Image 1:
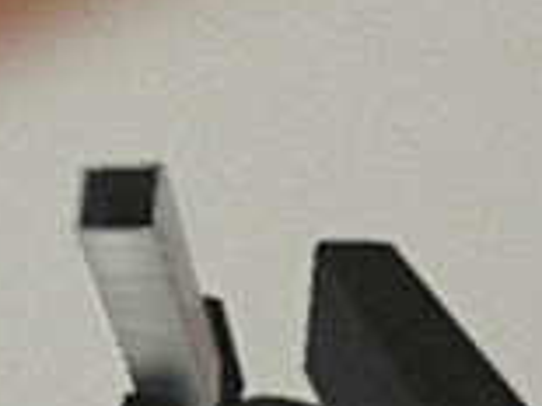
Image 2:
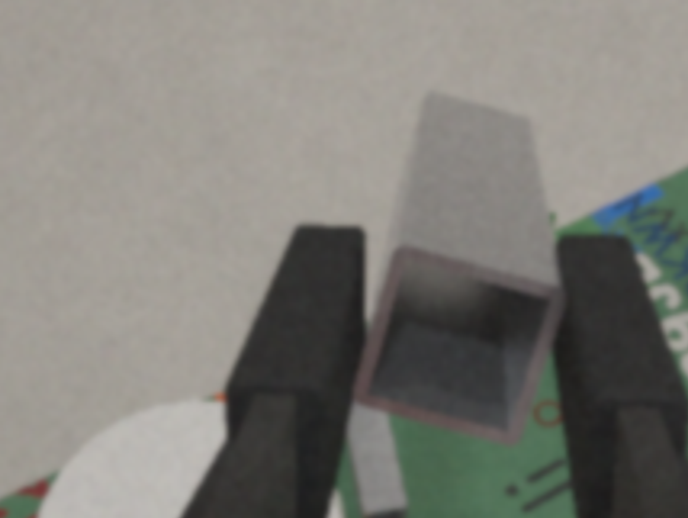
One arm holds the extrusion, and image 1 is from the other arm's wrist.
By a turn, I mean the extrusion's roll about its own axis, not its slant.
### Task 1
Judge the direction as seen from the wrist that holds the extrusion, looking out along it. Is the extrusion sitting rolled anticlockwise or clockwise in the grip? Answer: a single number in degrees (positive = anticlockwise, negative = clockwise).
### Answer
-14
